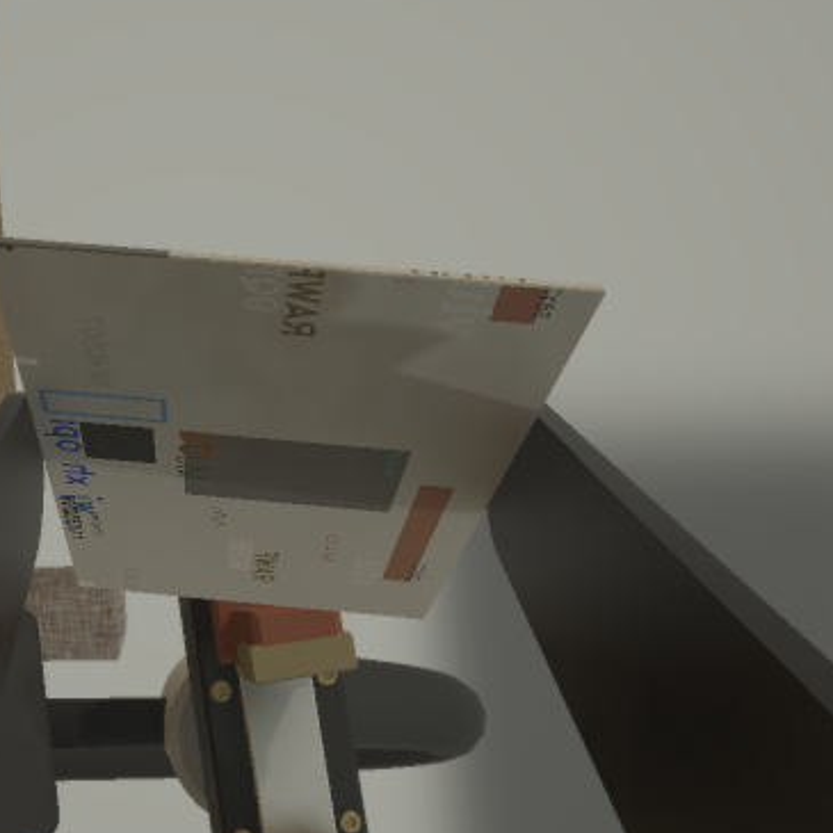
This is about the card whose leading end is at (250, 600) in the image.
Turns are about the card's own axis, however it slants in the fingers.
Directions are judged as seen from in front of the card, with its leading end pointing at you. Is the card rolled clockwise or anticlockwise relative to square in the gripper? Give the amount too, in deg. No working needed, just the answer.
Anticlockwise, 6 degrees
